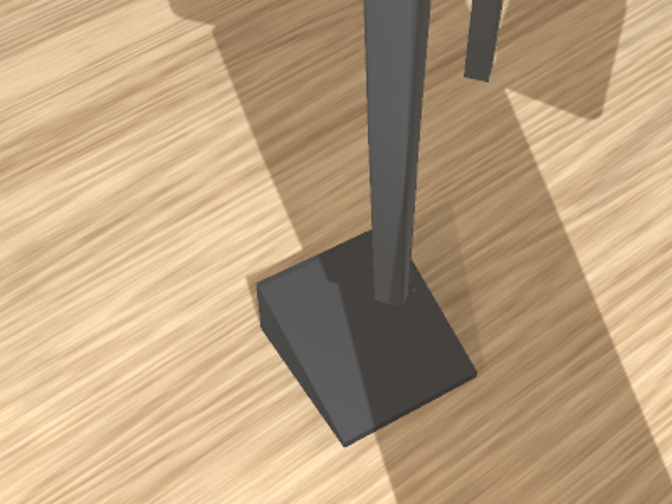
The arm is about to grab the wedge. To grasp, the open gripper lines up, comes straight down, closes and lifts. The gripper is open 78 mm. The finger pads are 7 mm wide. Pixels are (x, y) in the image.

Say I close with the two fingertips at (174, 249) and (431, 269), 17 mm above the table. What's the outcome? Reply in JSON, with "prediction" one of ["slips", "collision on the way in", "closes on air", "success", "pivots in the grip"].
{"prediction": "slips"}
